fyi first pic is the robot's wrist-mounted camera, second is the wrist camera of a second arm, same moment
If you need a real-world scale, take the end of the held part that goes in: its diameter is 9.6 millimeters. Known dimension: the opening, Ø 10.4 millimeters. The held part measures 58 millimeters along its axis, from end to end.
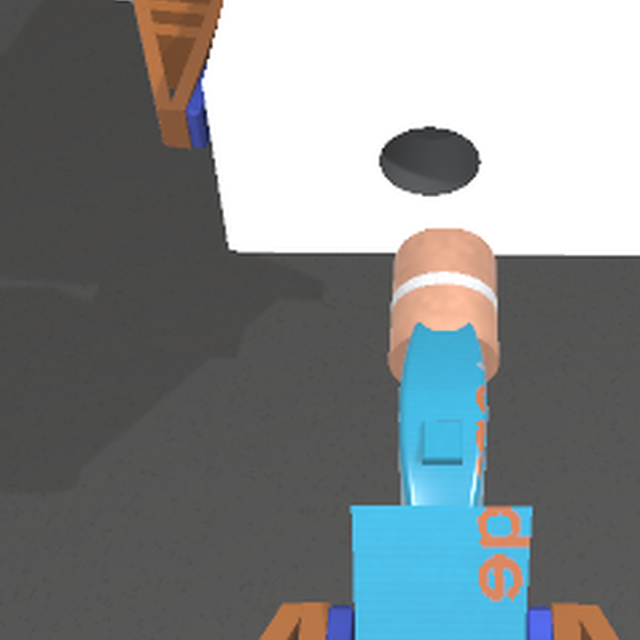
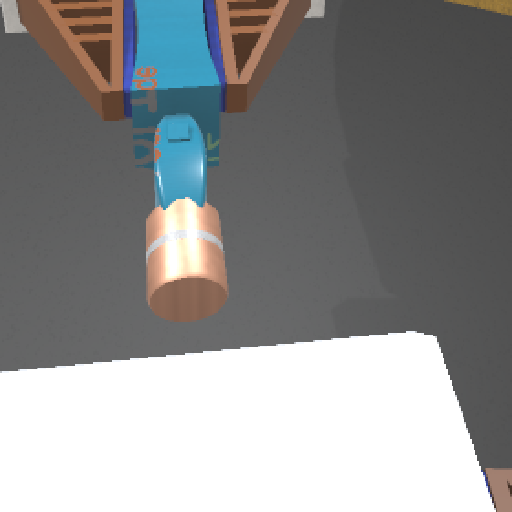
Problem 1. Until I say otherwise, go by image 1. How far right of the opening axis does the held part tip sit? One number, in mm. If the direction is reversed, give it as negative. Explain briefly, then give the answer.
Tip at (445, 257), opening at (429, 162)
Gap along the axis ≈ 11.0 mm
Pushed straight in, it lands at (446, 167)
Its miss has a component of 16.4 px right
Scale that way ≈ 9.75 px/mm
Offset = 16.4 / 9.75 = 1.7 mm
Final answer: 1.7
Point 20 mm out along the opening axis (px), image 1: (424, 338)
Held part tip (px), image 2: (188, 300)
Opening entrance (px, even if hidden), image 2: (210, 390)
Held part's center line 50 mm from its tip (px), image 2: (170, 31)
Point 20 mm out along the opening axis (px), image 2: (197, 230)
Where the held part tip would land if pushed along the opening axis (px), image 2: (194, 395)
